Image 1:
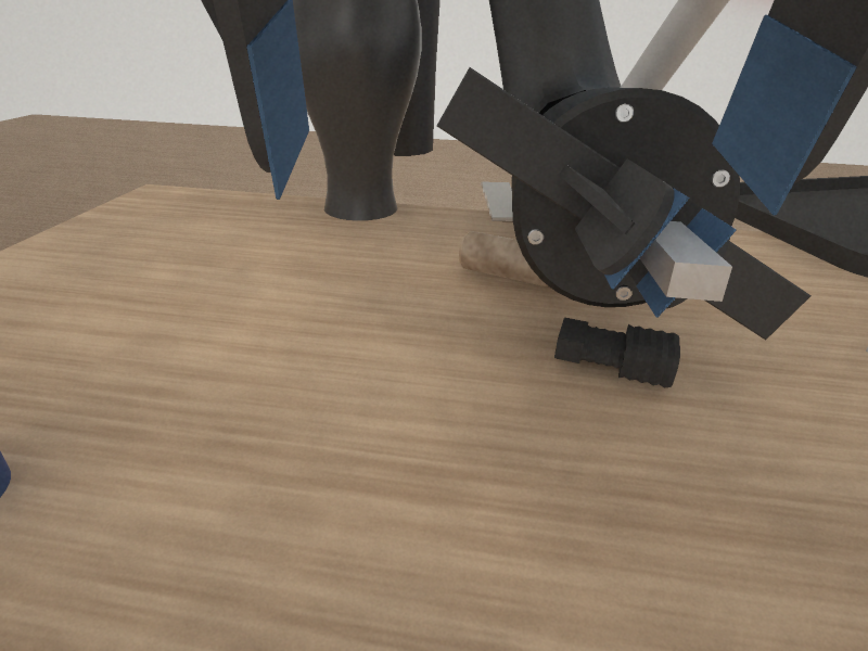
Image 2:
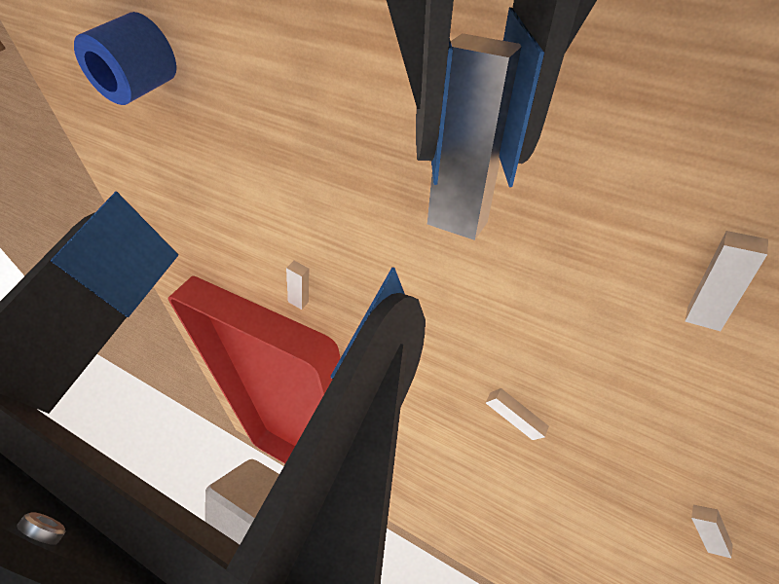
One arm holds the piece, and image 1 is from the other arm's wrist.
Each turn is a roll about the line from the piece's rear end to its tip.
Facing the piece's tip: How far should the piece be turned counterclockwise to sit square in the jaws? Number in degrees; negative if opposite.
-28.4
